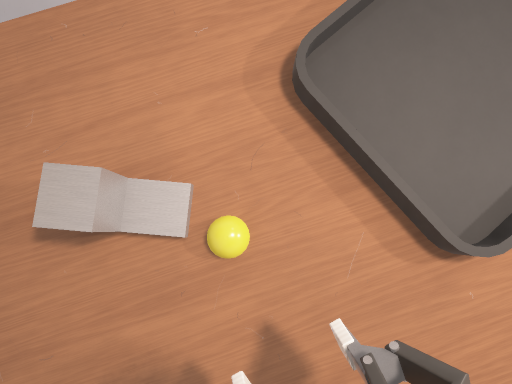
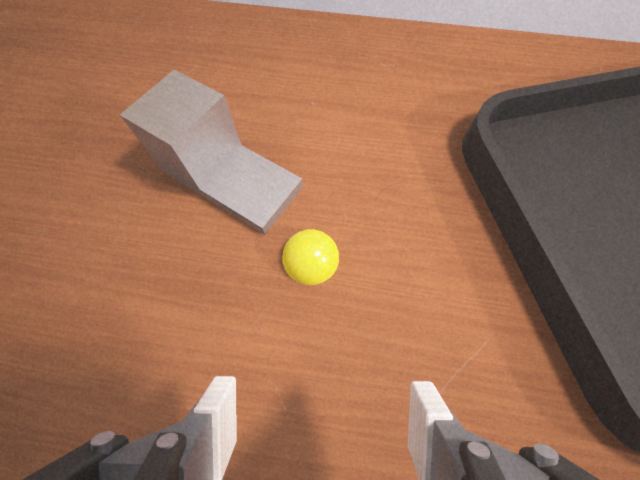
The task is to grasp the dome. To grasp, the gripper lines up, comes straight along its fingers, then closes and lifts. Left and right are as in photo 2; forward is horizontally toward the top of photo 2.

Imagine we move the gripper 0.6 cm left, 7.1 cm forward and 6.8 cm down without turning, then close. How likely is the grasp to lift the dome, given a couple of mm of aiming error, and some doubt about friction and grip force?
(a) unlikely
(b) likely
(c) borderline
a
